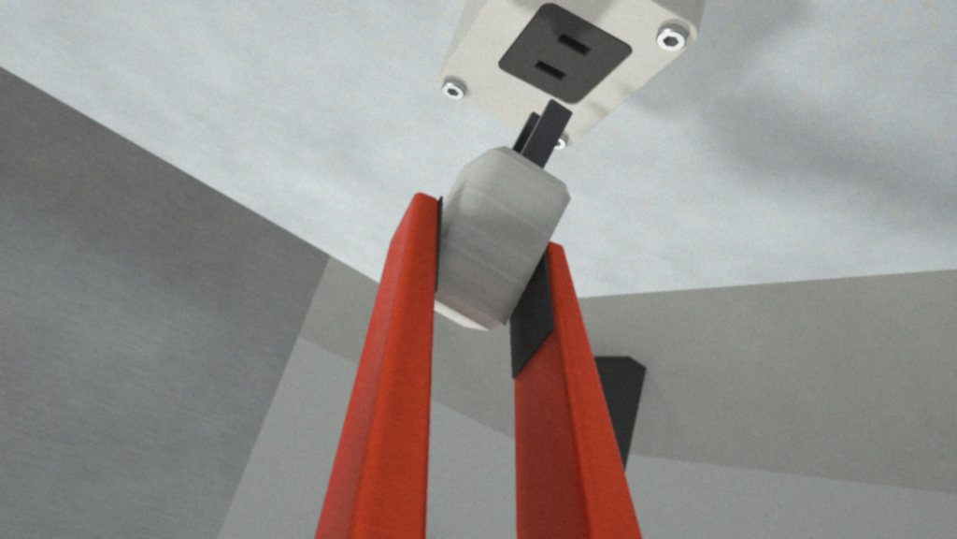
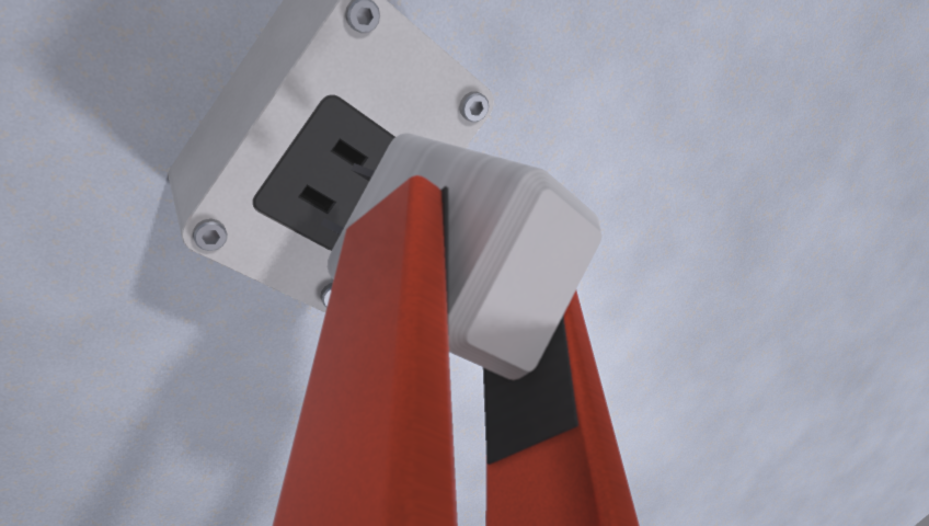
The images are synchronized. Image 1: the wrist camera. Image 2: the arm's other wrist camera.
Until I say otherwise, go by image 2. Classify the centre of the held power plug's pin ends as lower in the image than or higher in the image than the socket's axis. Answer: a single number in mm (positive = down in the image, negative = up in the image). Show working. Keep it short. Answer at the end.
Tip at [348, 200], socket at [333, 177]
Gap along the axis ≈ 15.8 mm
Pushed straight in, it lands at [328, 173]
Its miss has a component of 4.6 px up in the image
Scale that way ≈ 4.15 px/mm
Offset = 4.6 / 4.15 = 1.1 mm
Answer: -1.1
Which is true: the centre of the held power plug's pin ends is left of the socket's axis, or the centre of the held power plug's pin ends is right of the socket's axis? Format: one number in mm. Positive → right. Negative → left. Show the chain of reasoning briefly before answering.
Tip at [348, 200], socket at [333, 177]
Gap along the axis ≈ 15.8 mm
Pushed straight in, it lands at [328, 173]
Its miss has a component of 5.0 px left
Scale that way ≈ 4.4 px/mm
Offset = 5.0 / 4.4 = 1.1 mm
Answer: -1.1
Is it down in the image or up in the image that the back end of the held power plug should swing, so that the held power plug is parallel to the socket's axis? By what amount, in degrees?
Down, 6°
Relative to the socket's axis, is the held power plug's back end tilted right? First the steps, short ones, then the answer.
Tip at [348, 200]
50 mm back along its center line: [512, 273]
If it were straight, that would be at [443, 327]
The difference has a component of 77.2 px right
At about 6.12 px/mm, that's 77.2 / 6.12 = 12.6 mm
Its back end leans asin(12.6 / 50) = 15° that way, so its tip points left
Answer: Yes
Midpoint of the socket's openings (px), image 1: [561, 58]
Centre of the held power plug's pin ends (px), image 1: [551, 111]
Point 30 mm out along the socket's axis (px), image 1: [531, 157]
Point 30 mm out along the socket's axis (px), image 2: [375, 232]
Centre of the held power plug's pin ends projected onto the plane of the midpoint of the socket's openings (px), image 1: [566, 61]
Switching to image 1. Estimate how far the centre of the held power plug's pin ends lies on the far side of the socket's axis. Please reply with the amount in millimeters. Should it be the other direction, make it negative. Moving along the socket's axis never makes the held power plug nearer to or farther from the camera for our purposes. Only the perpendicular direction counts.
+0.6
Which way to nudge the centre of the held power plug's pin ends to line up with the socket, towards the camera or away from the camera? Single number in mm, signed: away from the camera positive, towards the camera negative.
-0.6
